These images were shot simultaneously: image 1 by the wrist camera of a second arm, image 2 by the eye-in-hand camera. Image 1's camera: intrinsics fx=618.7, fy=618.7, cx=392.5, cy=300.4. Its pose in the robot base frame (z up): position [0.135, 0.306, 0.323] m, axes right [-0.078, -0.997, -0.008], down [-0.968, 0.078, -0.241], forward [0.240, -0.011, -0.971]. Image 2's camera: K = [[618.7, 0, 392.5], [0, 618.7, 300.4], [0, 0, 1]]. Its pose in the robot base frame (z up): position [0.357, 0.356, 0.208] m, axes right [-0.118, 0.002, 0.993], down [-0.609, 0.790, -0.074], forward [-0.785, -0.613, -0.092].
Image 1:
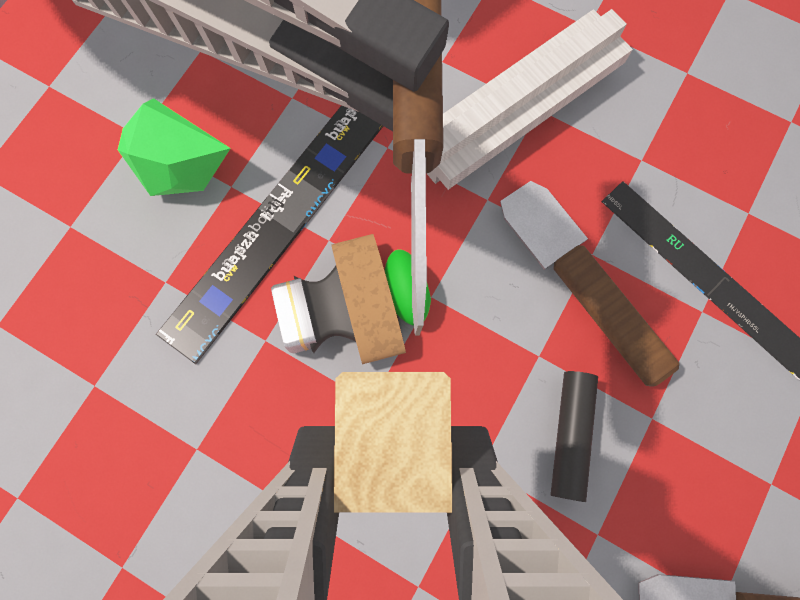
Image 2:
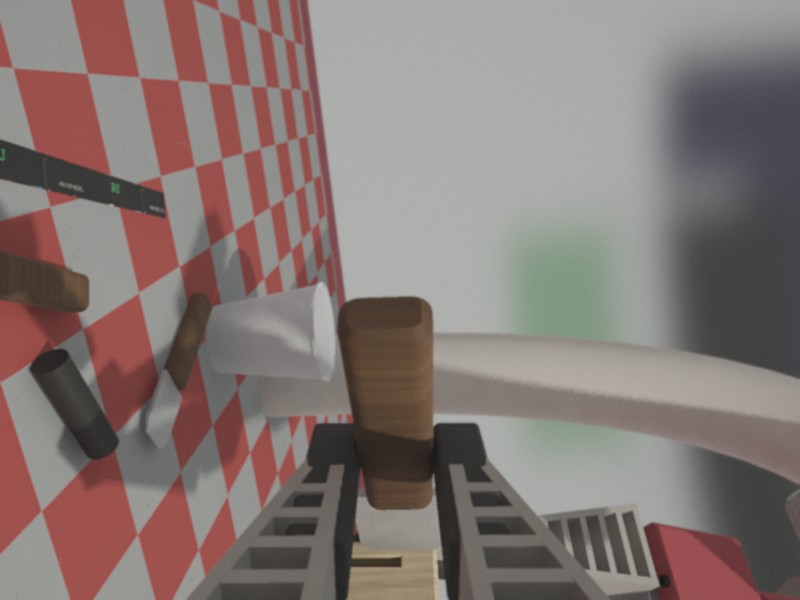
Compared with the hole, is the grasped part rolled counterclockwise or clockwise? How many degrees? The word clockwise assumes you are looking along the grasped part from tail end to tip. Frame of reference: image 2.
0°

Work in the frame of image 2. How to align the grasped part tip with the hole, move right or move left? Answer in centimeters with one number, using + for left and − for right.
1.44

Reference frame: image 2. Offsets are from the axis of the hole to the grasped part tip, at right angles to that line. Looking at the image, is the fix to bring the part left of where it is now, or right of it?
The fix is to bring it left.

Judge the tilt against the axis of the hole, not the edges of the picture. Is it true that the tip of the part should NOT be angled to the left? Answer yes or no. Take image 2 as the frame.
no
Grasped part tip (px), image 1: (418, 330)
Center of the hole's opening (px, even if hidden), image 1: (414, 373)
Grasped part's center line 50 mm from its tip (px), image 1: (417, 118)
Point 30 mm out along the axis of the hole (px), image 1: (413, 251)
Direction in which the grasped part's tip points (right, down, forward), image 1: [0.00, 0.99, -0.17]
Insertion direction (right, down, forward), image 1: [0.00, 0.99, -0.13]
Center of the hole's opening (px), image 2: (359, 561)
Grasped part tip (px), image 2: (404, 548)
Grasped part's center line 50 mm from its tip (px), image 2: (398, 472)
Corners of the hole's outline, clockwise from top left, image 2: (317, 556), (401, 556), (401, 566), (317, 566)
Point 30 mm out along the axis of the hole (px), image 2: (354, 522)
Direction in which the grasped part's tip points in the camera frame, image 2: [0.05, 0.67, 0.74]
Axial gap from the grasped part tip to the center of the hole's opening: 0.92 cm
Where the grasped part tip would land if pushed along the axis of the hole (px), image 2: (404, 559)
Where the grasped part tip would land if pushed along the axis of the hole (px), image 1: (419, 372)

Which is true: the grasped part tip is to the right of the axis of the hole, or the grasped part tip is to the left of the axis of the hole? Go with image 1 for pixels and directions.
Right
